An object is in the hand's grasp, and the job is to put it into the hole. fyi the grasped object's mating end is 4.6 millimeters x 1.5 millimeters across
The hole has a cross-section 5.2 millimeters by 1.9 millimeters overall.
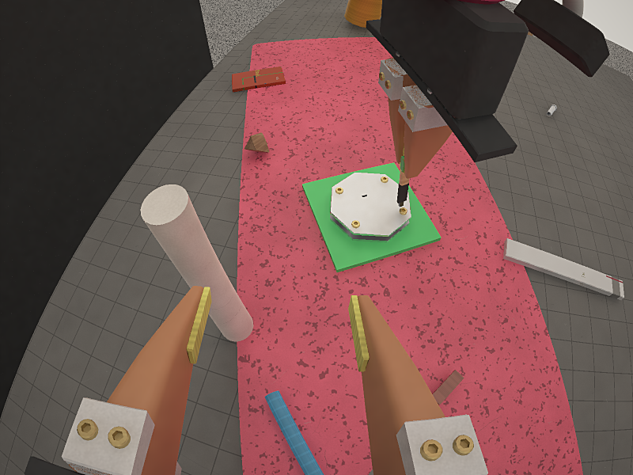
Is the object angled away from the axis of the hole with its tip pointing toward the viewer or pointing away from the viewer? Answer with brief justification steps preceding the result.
If it were straight, the object would be seen about 41° from end-on
It's seen about 31° from end-on
Its rear end leans 41 - 31 = 10° toward the viewer, so its tip points away from the viewer
Answer: away

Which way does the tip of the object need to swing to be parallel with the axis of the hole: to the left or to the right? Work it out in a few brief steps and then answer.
Tip at [401, 206]
30 mm back along its center line: [403, 185]
If it were straight, that would be at [407, 180]
The difference has a component of 3.5 px to the left
At about 1.33 px/mm, that's 3.5 / 1.33 = 2.6 mm
Its rear end leans asin(2.6 / 30) = 5° that way, so its tip points to the right
Answer: left

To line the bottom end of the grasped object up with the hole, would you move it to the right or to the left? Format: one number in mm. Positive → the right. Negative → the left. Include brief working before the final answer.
Tip at [401, 206], hole at [364, 196]
Gap along the axis ≈ 2.9 mm
Pushed straight in, it lands at [400, 208]
Its miss has a component of 37.6 px to the right
Scale that way ≈ 1.21 px/mm
Offset = 37.6 / 1.21 = 31.1 mm
Answer: -31.1

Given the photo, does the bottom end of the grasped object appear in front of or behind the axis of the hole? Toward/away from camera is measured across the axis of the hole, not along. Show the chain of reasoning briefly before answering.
Tip at [401, 206], hole at [364, 196]
Gap along the axis ≈ 2.9 mm
Pushed straight in, it lands at [400, 208]
Its miss has a component of 4.6 px toward the viewer
Scale that way ≈ 0.91 px/mm
Offset = 4.6 / 0.91 = 5.1 mm
Answer: in front

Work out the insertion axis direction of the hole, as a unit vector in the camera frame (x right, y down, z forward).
[0.02, 0.56, 0.83]

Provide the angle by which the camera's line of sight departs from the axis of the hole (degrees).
41°

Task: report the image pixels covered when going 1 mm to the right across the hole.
1.2
